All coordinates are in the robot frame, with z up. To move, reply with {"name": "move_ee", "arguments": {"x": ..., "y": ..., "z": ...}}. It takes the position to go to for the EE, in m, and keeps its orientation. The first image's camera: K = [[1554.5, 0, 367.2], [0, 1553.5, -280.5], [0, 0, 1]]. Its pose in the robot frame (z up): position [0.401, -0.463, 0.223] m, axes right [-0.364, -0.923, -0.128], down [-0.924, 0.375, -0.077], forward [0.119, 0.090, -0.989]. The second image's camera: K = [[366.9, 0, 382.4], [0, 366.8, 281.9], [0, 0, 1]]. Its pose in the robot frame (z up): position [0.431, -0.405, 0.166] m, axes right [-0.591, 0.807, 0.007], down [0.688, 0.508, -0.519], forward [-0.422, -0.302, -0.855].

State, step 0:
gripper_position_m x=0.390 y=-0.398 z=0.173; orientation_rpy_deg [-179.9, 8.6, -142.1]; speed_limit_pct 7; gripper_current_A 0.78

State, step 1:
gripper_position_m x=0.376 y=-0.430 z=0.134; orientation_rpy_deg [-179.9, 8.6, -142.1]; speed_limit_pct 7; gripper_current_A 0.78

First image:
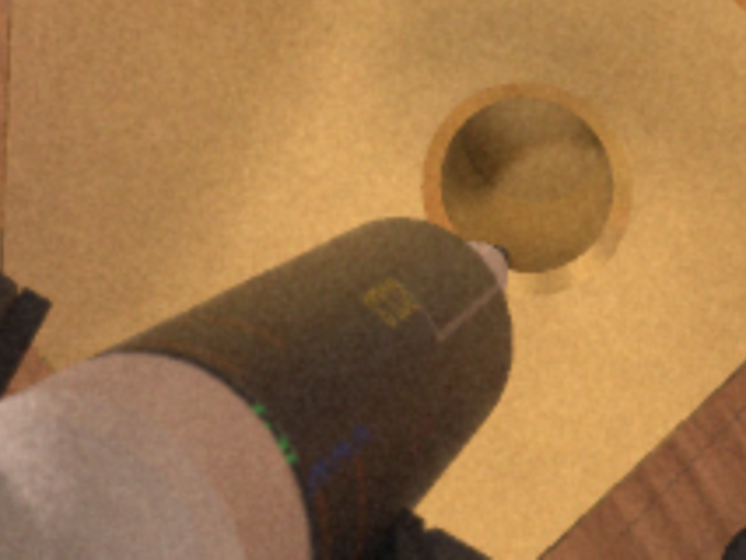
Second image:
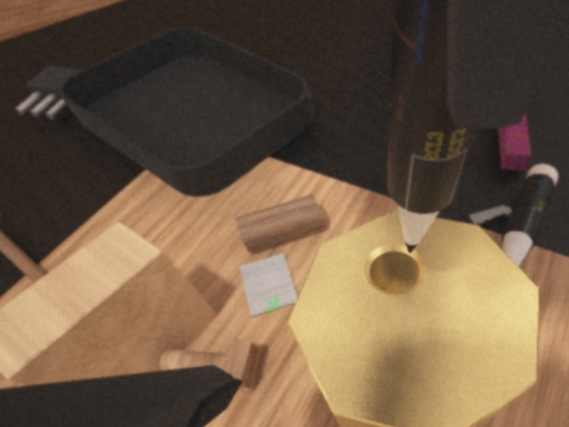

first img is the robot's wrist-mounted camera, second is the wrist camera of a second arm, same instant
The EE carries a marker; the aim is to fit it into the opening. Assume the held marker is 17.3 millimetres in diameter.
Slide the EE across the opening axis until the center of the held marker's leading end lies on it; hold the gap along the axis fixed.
{"name": "move_ee", "arguments": {"x": 0.379, "y": -0.434, "z": 0.134}}
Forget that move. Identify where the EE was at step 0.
x=0.390 y=-0.398 z=0.173
